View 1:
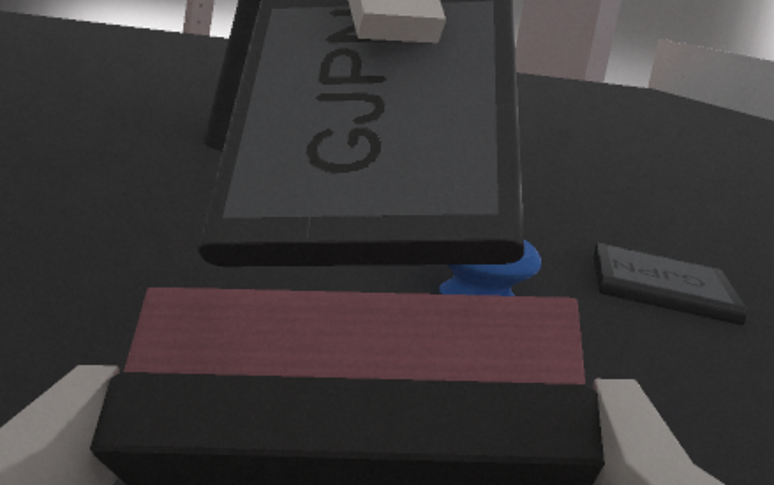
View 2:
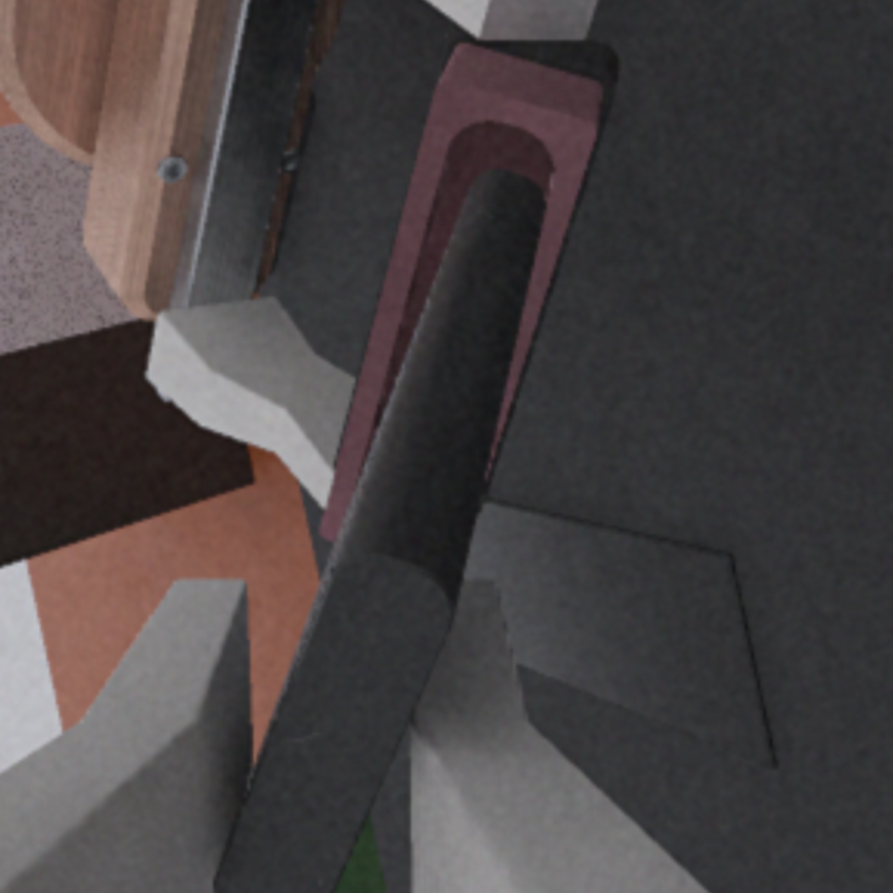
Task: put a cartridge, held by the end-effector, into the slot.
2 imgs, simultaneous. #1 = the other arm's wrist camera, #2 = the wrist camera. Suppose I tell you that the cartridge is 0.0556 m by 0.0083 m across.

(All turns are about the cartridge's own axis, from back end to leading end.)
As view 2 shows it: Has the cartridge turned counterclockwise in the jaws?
no

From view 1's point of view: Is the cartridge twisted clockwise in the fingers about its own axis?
no

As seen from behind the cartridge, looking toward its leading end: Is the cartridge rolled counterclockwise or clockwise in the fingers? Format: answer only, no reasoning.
clockwise

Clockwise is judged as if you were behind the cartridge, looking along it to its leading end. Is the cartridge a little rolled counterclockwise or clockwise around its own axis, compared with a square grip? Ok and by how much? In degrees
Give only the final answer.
clockwise, 19.6 degrees
